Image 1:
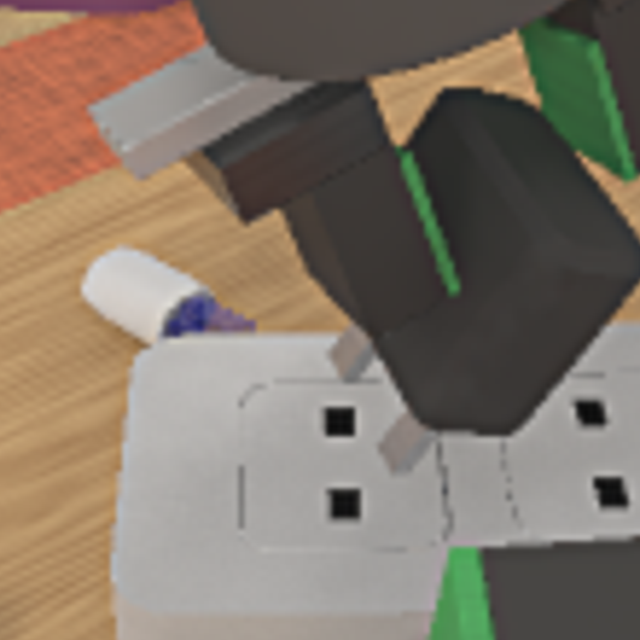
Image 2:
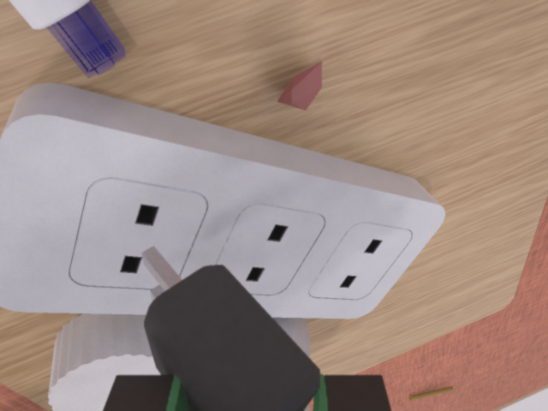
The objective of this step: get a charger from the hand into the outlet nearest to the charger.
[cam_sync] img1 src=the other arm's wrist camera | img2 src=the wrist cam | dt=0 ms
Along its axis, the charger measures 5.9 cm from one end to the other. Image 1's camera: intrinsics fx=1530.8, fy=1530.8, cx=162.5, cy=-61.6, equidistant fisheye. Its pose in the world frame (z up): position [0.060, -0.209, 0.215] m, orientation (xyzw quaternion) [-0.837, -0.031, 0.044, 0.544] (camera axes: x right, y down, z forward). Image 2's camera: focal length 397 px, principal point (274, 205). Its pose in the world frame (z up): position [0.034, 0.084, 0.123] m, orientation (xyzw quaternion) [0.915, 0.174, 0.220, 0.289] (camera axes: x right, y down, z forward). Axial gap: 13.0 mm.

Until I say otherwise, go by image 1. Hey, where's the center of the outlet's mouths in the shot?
(341, 462)

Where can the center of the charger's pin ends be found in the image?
(365, 414)

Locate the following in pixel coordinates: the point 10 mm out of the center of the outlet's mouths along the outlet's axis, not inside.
(343, 421)

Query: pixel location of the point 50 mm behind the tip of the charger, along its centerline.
(522, 207)

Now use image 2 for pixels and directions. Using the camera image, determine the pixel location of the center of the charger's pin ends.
(152, 274)

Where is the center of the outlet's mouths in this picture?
(138, 241)

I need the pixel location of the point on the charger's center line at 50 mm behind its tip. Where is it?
(257, 406)

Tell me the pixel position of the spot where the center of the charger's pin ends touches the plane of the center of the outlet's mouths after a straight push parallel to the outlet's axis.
(149, 245)

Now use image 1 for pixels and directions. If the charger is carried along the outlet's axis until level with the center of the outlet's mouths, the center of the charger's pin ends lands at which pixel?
(362, 467)

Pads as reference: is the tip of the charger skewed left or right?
left

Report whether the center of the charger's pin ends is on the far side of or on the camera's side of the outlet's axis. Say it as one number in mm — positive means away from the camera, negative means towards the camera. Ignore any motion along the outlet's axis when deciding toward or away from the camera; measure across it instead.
-1.3

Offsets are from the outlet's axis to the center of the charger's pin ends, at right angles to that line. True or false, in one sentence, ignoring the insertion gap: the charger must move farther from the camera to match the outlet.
True, it must move farther from the camera.

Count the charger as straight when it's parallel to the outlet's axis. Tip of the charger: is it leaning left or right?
Left.

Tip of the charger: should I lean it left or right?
Right.

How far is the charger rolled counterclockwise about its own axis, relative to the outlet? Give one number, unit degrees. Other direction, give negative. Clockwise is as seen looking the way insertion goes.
24

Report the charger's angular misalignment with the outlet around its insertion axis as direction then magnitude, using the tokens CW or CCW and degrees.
CCW 24
